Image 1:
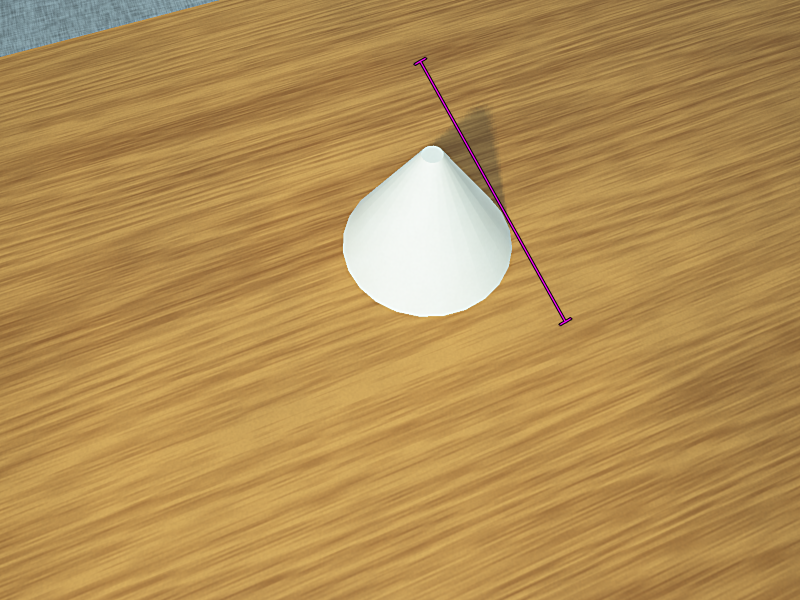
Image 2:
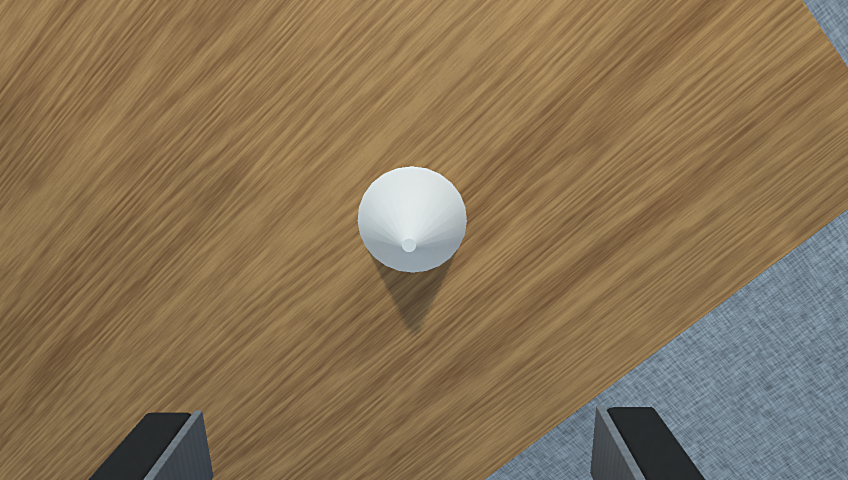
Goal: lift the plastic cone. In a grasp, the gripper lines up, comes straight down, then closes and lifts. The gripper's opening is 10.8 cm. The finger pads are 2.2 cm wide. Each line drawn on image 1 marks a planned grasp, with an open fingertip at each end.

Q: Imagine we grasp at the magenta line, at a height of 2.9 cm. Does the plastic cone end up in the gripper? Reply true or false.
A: false
